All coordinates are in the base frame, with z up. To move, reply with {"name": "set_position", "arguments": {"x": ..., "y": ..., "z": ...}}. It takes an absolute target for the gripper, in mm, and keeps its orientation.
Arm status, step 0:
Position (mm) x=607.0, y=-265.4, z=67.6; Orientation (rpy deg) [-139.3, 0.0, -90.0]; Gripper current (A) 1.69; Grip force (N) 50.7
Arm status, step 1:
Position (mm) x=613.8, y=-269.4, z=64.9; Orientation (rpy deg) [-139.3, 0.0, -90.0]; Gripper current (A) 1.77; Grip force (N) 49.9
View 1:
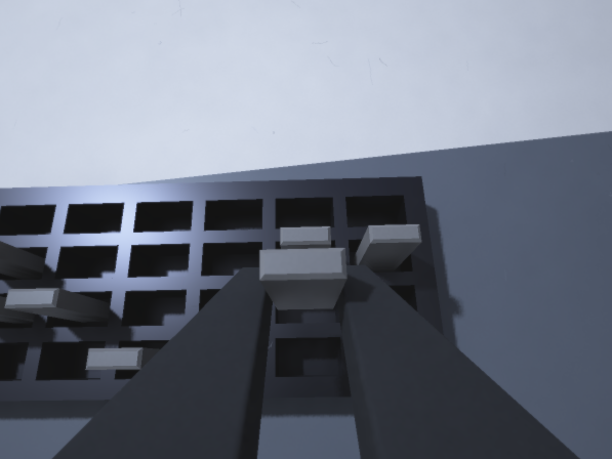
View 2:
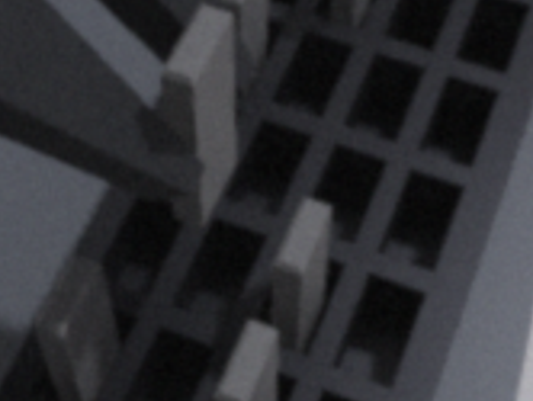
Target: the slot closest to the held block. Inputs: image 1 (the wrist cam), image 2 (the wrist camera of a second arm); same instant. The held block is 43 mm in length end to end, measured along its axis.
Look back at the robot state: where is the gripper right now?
x=613.8, y=-269.4, z=64.9
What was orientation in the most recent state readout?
[-139.3, 0.0, -90.0]
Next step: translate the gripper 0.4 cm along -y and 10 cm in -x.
{"name": "set_position", "arguments": {"x": 513.8, "y": -273.4, "z": 64.9}}
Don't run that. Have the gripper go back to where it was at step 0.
{"name": "set_position", "arguments": {"x": 607.0, "y": -265.4, "z": 67.6}}
